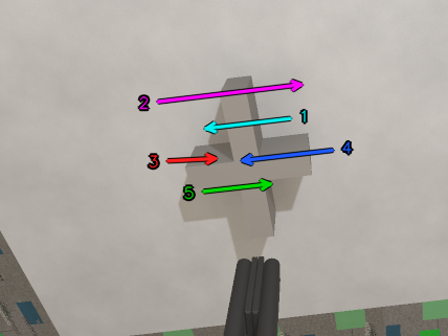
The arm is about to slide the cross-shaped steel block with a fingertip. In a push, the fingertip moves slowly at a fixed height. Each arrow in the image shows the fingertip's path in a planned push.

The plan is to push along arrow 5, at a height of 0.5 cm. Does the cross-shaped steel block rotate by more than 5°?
Yes.
